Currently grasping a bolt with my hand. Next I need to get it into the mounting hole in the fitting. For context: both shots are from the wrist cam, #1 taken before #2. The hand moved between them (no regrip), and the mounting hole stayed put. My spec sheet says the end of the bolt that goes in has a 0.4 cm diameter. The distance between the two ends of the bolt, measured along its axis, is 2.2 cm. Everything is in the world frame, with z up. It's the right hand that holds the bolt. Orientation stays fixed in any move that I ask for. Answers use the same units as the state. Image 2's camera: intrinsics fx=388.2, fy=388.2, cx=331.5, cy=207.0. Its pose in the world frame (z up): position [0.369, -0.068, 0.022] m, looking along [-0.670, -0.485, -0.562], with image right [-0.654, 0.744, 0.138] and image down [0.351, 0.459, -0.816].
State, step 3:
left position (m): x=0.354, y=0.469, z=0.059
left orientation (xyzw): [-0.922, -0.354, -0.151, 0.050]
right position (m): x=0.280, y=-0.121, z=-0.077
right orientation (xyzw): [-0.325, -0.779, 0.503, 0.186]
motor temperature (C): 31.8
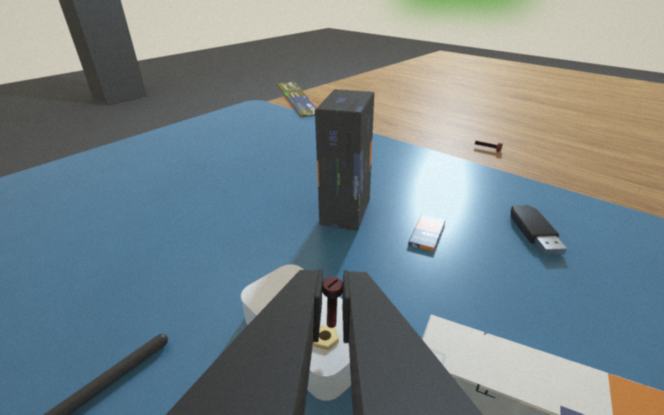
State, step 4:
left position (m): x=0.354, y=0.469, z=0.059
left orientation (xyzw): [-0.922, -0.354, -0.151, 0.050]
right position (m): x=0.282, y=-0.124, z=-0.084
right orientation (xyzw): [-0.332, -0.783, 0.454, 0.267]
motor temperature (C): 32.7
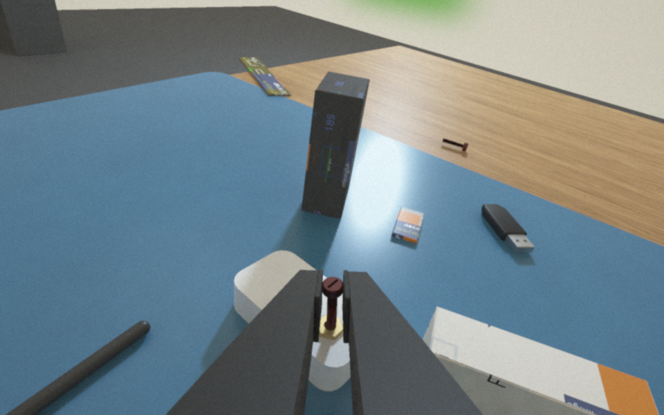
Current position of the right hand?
x=0.282, y=-0.124, z=-0.084

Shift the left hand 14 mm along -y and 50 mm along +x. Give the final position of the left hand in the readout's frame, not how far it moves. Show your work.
Now at x=0.354, y=0.469, z=0.059
Move by x=0.050, y=-0.014, z=0.000
x: 0.354 + 0.050 = 0.404
y: 0.469 - 0.014 = 0.455
z: 0.059 + 0.000 = 0.059
Answer: x=0.404, y=0.455, z=0.059

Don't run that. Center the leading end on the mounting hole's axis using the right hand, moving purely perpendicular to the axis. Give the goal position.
x=0.282, y=-0.124, z=-0.084
